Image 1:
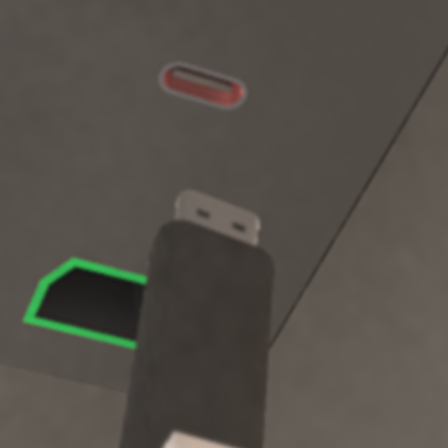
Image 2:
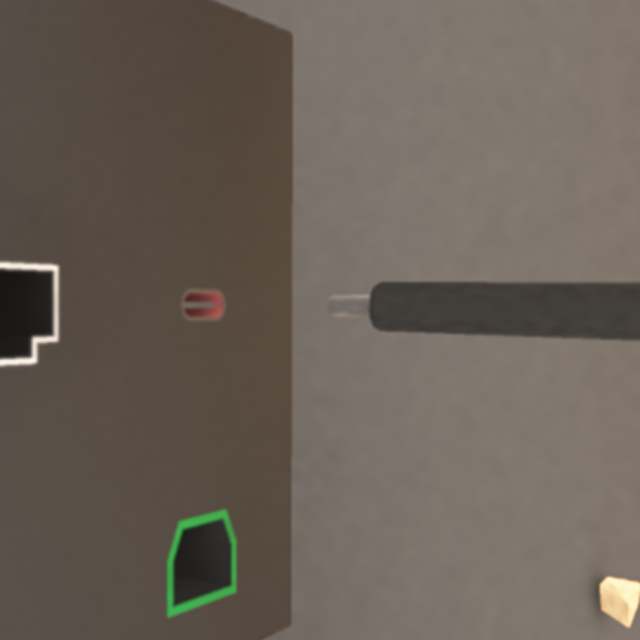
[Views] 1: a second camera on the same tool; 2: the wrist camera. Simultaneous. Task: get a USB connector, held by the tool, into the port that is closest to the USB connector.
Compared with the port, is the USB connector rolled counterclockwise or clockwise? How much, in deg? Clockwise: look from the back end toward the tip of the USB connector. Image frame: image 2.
0°

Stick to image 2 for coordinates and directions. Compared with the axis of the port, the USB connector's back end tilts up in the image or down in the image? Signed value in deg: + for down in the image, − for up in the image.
1

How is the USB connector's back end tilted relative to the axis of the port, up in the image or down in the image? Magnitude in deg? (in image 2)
down, 1°

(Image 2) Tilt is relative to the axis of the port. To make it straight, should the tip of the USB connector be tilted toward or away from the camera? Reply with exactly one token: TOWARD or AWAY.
TOWARD

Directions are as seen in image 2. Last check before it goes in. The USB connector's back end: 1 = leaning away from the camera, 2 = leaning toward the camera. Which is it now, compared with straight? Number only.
2
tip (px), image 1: [218, 209]
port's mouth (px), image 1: [202, 85]
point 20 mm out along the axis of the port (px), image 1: [218, 203]
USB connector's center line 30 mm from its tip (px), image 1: [194, 426]
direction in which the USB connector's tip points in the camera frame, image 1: [0.08, -0.67, 0.74]
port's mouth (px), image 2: [203, 305]
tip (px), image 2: [347, 305]
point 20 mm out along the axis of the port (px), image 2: [341, 305]
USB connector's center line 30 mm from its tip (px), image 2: [584, 310]
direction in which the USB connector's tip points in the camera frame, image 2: [-0.75, -0.02, 0.66]
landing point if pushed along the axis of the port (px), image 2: [203, 305]
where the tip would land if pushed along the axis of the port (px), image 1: [201, 86]

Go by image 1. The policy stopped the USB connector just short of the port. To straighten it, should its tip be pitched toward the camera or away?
Its tip should be pitched toward the camera.

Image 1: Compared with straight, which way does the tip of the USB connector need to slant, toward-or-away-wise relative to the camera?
Toward the camera

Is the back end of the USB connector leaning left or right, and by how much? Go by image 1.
Left, 8°
